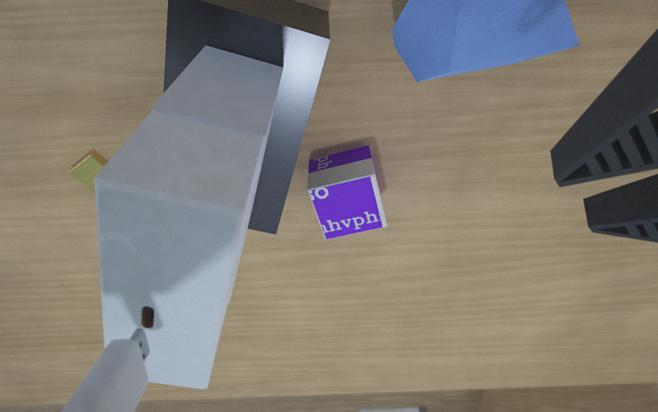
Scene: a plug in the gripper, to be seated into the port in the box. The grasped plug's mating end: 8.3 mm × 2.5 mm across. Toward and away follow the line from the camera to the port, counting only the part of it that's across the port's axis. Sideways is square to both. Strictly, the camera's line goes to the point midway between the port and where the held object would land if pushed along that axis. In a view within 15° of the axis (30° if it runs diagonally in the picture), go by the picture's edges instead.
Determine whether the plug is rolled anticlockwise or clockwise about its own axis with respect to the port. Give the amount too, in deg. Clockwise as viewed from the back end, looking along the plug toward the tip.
17° anticlockwise
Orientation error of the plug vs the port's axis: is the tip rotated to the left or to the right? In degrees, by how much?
7° right
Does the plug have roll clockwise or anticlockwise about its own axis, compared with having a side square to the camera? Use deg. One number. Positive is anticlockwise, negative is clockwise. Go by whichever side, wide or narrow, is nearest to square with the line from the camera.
+34
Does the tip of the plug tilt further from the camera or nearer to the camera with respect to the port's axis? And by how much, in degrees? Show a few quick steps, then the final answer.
Tip at (143, 340)
10 mm back along its center line: (124, 372)
If it were straight, that would be at (127, 378)
The difference has a component of 4.1 px nearer to the camera
At about 2.4 px/mm, that's 4.1 / 2.4 = 1.7 mm
Its back end leans asin(1.7 / 10) = 10° that way, so its tip points further from the camera
So: 10° further
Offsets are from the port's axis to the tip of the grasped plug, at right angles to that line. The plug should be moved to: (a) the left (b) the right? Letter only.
a
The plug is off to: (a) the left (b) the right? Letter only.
b
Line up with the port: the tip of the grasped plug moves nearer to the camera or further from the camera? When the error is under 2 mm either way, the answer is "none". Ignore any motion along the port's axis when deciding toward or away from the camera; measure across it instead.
Nearer
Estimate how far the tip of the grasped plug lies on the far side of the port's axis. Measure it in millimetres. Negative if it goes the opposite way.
+2.6
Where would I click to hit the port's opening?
(147, 317)
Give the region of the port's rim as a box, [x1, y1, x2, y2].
[141, 306, 154, 328]
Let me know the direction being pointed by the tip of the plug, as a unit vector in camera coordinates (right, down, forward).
[0.01, -0.41, 0.91]
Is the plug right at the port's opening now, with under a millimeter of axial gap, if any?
No
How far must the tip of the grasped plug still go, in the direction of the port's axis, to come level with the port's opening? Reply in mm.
4.8 mm
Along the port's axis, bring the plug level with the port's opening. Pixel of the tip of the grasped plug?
(149, 324)
